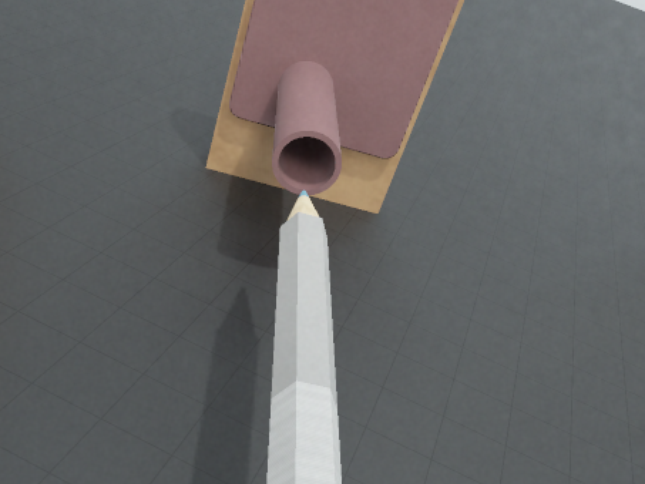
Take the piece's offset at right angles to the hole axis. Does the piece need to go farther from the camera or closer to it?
Closer to the camera, by 1 mm.
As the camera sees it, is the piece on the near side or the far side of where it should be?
the far side
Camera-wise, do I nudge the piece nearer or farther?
nearer
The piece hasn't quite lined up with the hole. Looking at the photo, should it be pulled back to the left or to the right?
It should be pulled back to the right.
